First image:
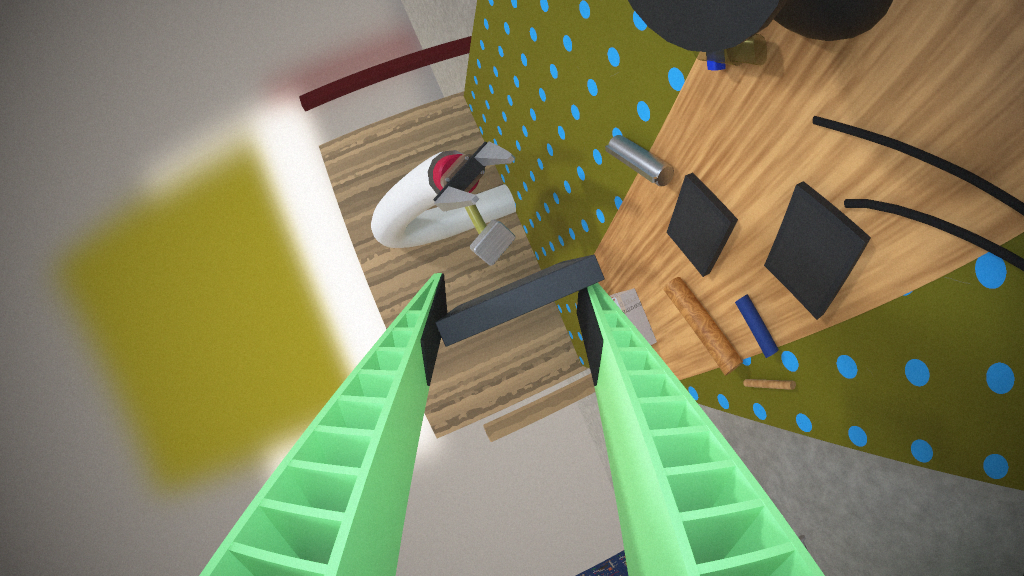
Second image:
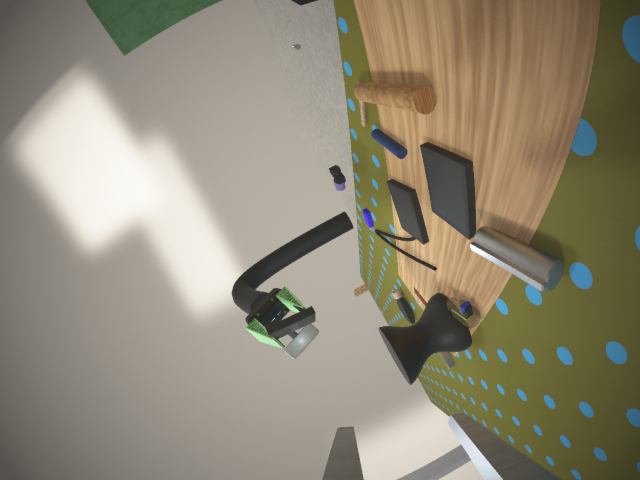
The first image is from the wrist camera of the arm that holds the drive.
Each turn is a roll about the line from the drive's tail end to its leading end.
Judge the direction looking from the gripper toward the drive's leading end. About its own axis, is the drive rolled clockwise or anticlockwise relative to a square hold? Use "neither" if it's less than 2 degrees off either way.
anticlockwise
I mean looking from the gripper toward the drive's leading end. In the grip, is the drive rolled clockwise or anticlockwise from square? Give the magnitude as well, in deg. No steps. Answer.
22.9 degrees anticlockwise
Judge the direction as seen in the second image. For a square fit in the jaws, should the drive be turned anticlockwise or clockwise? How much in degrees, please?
22.9 degrees anticlockwise
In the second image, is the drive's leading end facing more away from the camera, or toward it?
toward
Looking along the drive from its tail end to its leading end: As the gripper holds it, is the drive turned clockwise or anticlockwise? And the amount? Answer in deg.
22.9 degrees anticlockwise
